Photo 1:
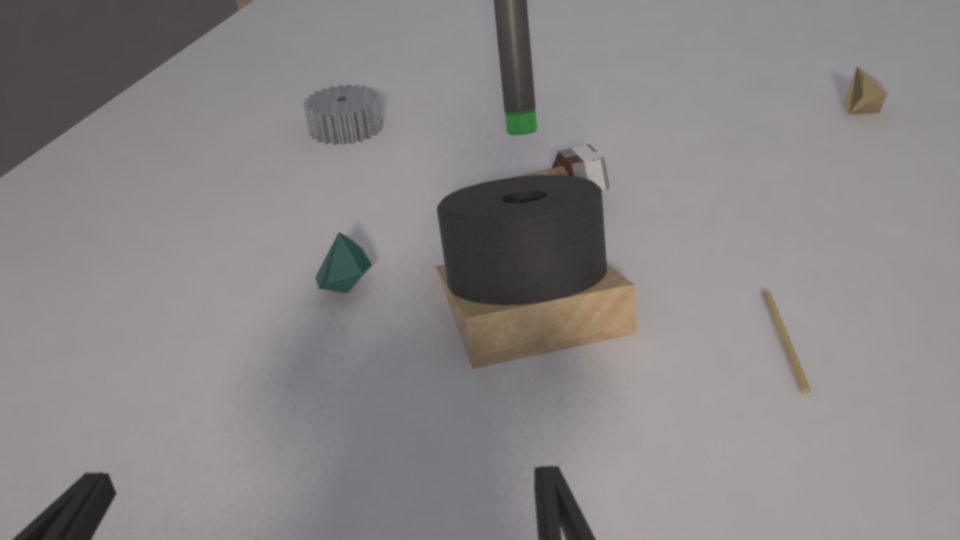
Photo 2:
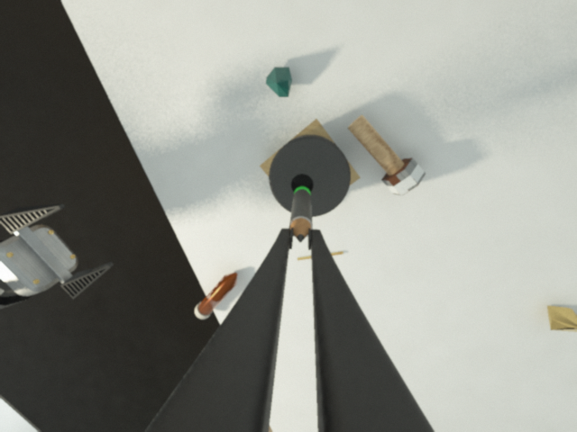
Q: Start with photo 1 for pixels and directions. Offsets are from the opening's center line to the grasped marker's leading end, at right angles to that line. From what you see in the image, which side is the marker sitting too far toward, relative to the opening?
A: The right
